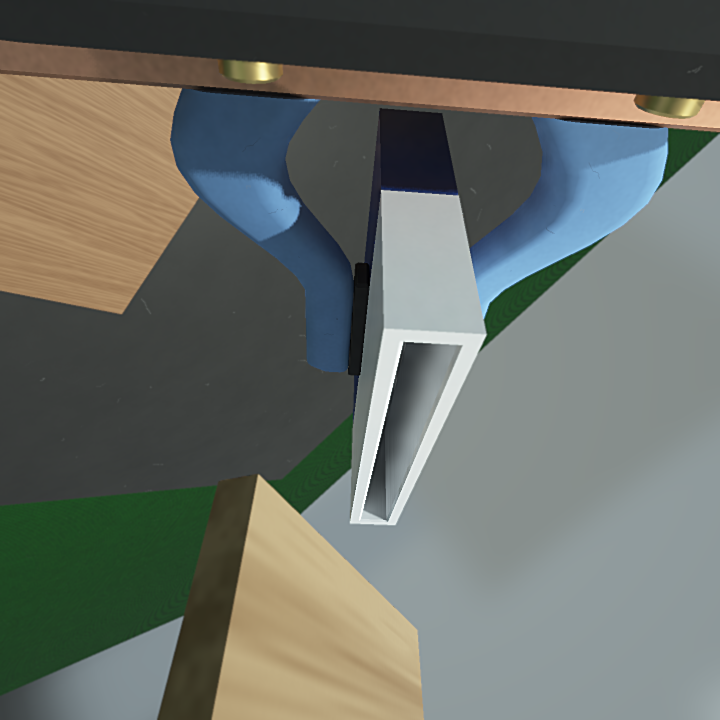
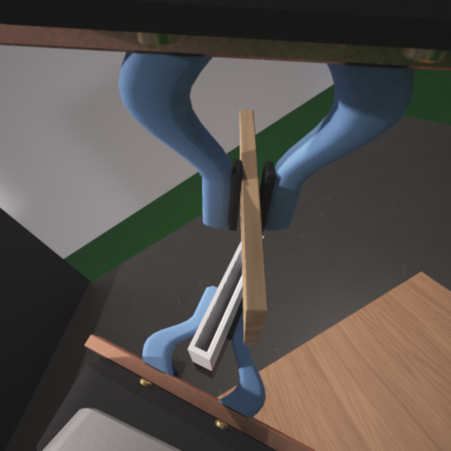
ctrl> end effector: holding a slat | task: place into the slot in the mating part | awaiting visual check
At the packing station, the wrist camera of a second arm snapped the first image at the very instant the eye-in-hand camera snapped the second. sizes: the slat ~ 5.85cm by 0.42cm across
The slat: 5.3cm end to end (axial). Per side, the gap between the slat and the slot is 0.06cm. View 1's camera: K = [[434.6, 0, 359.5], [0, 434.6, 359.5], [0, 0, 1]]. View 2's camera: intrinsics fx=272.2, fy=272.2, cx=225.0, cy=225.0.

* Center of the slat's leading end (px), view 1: (350, 578)
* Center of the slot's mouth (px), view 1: (391, 465)
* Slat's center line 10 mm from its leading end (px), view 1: (348, 666)
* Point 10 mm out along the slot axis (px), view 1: (393, 533)
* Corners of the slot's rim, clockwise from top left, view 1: (403, 344), (458, 347), (386, 521), (360, 520)
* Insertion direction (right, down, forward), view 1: [0.02, -0.81, 0.59]
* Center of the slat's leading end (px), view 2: (247, 268)
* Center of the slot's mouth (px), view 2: (230, 285)
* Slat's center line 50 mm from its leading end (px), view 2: (250, 195)
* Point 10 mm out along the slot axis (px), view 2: (231, 274)
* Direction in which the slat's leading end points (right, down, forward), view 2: [0.05, 0.51, 0.86]
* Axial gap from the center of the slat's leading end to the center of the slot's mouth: 15.3 mm
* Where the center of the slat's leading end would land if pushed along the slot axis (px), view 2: (244, 284)
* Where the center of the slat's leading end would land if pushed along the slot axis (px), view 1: (353, 470)
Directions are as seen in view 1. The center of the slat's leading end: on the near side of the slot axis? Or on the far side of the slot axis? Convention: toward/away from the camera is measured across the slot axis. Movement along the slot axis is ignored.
Far side
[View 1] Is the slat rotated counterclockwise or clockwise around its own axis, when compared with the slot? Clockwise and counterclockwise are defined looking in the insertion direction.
Counterclockwise
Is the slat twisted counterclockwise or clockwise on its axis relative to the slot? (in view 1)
Counterclockwise
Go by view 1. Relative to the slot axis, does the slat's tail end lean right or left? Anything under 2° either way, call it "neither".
neither
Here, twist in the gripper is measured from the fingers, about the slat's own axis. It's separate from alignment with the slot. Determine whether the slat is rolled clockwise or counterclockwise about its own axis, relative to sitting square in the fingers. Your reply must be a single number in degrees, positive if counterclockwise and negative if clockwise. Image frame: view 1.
1
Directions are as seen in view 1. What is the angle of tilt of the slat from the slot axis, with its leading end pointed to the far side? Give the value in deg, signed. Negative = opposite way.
8
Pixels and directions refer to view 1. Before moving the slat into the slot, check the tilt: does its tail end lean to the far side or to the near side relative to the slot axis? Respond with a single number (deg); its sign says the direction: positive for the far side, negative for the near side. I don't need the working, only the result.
-8
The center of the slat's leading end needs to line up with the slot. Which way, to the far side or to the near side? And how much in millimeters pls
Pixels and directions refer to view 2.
Near side, 0.9 mm
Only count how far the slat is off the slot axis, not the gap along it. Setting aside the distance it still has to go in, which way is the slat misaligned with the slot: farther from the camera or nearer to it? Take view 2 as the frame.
Farther
